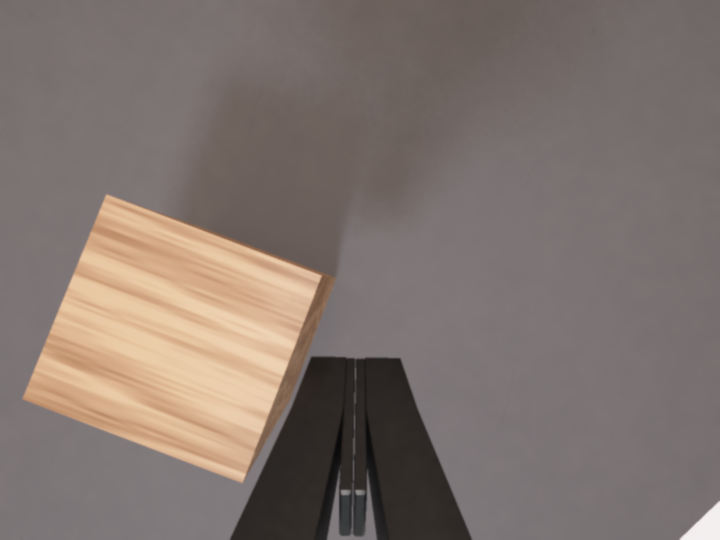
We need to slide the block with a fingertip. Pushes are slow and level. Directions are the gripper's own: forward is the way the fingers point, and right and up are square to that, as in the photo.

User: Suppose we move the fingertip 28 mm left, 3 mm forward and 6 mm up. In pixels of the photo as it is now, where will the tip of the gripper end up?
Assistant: (252, 351)

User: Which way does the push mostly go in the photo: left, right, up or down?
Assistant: left

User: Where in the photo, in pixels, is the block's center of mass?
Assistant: (220, 322)

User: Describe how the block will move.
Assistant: It slides along with almost no turn.

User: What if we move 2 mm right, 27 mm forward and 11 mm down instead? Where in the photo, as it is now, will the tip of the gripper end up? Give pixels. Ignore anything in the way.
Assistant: (362, 347)

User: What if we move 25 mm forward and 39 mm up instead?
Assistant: (358, 214)
